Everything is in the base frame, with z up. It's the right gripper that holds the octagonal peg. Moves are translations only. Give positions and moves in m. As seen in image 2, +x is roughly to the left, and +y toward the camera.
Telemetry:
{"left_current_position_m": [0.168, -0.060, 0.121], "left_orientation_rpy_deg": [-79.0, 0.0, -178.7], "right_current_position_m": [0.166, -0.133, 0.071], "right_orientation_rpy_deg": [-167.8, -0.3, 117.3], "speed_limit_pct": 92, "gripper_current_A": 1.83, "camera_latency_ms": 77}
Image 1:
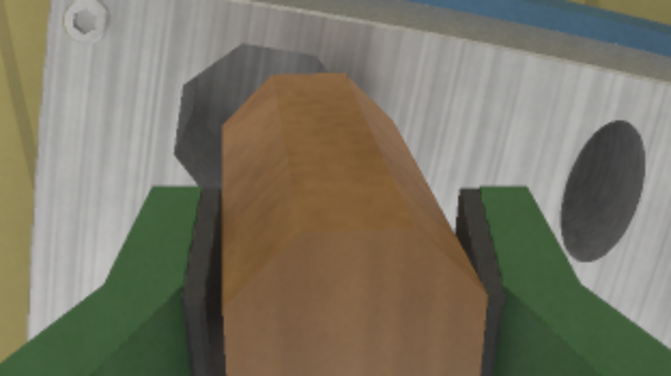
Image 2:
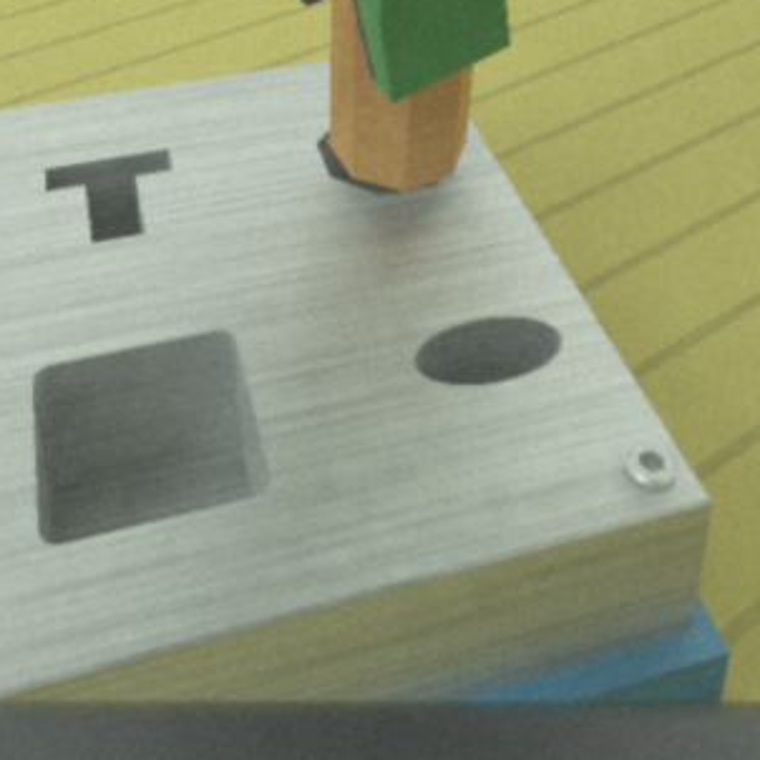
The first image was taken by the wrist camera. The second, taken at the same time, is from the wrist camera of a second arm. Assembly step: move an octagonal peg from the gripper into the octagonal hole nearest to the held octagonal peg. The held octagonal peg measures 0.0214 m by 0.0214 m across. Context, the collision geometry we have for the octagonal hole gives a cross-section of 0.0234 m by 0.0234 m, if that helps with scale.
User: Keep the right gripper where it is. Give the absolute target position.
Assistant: [0.166, -0.133, 0.071]
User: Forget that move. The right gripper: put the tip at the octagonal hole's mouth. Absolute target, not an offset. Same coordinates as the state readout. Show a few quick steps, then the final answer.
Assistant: Now at [0.166, -0.133, 0.071]
Move by [0.002, -0.006, -0.006]
x: 0.166 + 0.002 = 0.168
y: -0.133 - 0.006 = -0.139
z: 0.071 - 0.006 = 0.065
So: [0.168, -0.139, 0.065]
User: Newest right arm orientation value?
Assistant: [-167.8, -0.3, 117.3]
